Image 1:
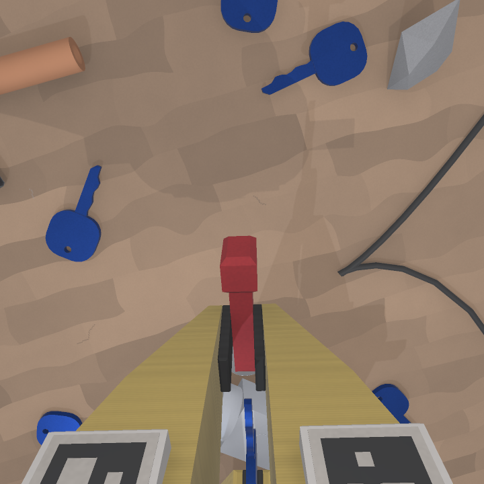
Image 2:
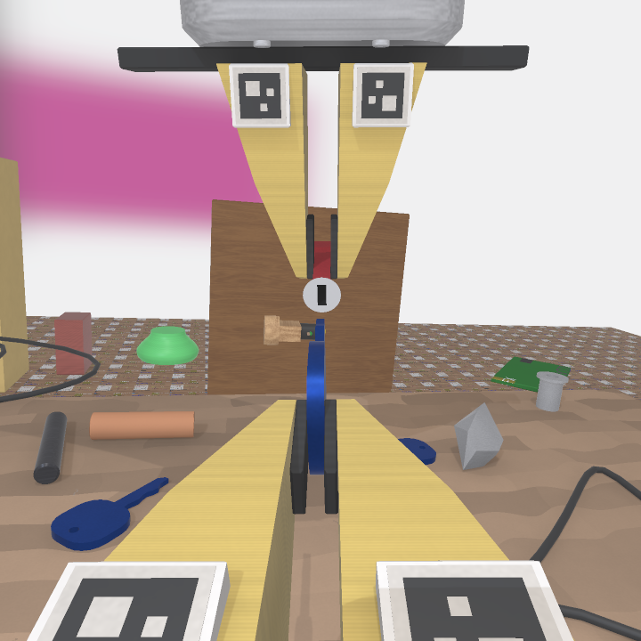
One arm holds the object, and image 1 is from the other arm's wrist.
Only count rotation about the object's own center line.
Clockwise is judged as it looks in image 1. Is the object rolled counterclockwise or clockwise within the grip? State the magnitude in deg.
0 degrees
